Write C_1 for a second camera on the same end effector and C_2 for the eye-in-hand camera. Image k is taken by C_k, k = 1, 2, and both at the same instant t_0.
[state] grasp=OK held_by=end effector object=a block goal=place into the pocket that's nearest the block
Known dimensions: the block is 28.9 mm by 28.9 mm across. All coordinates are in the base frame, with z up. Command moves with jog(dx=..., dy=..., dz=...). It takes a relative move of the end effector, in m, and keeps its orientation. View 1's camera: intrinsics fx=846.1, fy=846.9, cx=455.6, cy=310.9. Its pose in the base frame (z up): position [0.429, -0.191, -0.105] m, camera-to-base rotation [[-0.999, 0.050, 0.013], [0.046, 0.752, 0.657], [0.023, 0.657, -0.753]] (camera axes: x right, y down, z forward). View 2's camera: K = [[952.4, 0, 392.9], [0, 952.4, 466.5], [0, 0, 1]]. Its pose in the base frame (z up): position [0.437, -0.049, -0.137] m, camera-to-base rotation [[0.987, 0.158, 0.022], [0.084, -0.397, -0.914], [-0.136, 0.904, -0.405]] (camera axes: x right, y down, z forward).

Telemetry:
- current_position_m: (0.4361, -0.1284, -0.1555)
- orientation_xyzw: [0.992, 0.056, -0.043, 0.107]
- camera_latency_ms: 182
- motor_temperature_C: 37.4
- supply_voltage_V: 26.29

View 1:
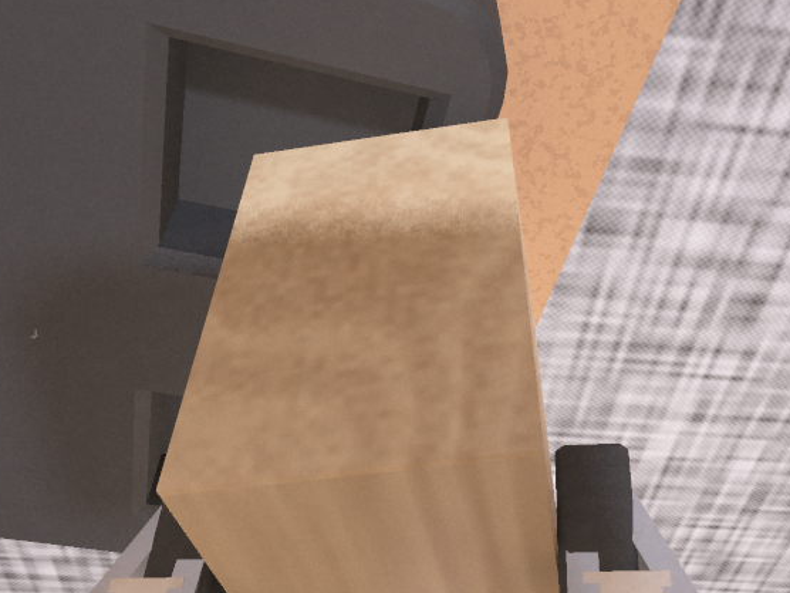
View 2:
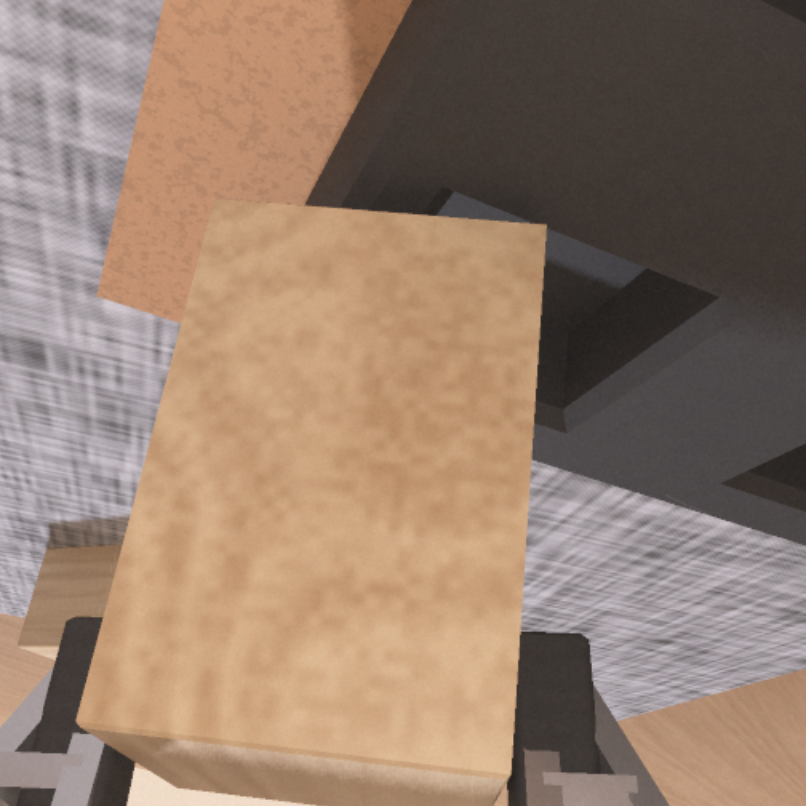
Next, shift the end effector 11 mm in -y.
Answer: jog(dx=0.0000, dy=-0.0110, dz=0.0000)
